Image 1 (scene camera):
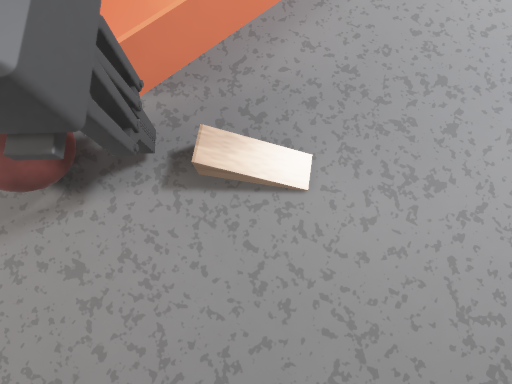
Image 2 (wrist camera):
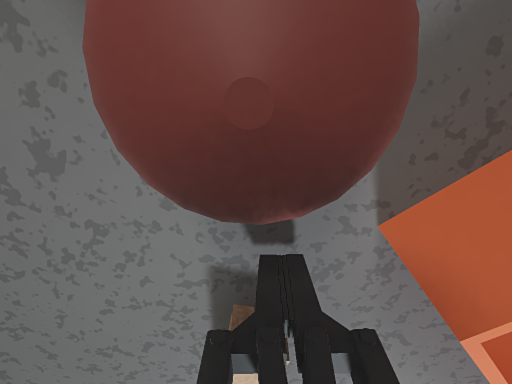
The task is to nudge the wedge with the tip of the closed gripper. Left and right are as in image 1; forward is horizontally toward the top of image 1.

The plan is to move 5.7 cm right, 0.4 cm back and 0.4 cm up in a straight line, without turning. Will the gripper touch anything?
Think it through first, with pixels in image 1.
Path of the gripper's tip: (148, 141) to (224, 144)
Height above the table: 0.8 cm to 1.2 cm
After 3.4 cm, a finger hits the wedge at (190, 142).
Answer: Yes.
